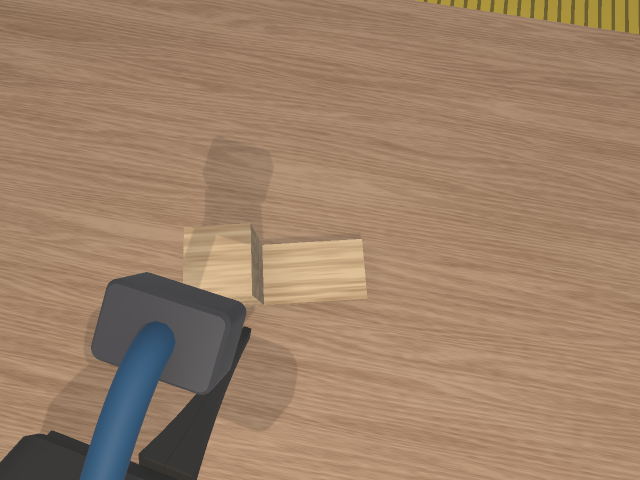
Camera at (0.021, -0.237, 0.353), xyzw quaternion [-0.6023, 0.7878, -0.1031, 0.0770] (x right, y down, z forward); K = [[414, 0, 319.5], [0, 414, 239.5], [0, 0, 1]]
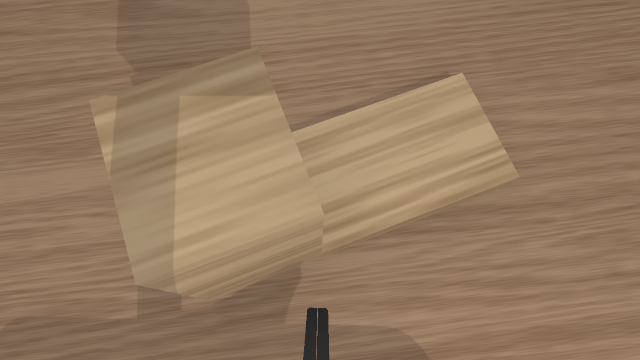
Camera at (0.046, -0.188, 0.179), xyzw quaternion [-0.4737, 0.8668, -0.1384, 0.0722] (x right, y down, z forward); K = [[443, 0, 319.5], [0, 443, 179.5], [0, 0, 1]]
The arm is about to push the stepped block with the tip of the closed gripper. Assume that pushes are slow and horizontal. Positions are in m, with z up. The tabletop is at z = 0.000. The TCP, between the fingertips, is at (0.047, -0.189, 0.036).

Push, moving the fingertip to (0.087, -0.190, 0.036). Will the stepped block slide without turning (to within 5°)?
No.
